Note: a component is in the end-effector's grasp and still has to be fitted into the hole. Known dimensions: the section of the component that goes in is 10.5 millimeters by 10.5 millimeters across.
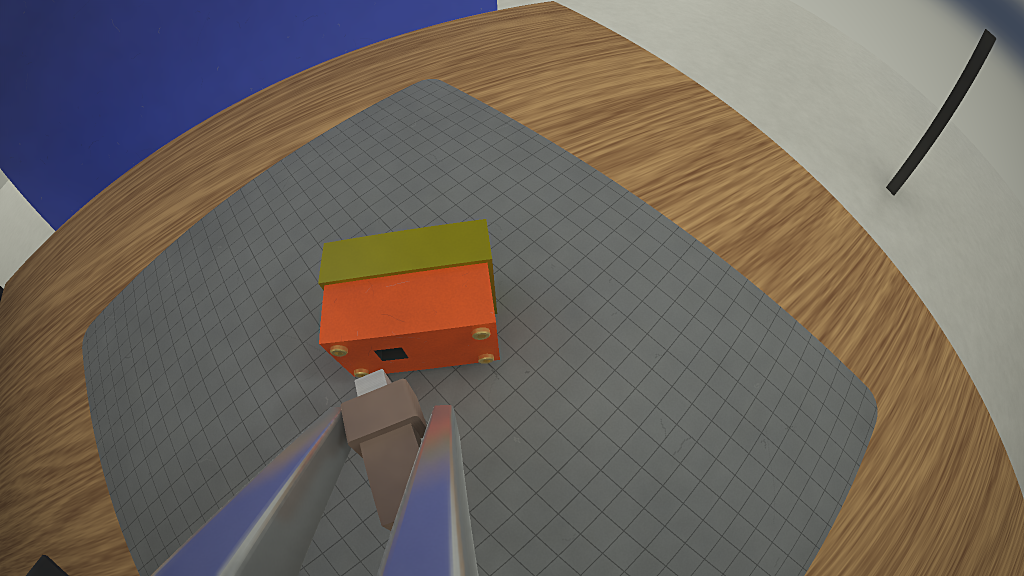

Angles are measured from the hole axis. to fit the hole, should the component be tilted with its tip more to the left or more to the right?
right
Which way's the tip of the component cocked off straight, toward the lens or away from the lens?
Away
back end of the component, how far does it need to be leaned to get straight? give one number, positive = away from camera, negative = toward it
+21°
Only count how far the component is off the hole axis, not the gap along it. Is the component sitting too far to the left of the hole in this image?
Yes
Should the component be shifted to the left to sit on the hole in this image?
No
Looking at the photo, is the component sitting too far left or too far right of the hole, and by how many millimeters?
Too far left, 6 mm
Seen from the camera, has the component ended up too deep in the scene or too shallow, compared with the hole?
Too shallow
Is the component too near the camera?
Yes
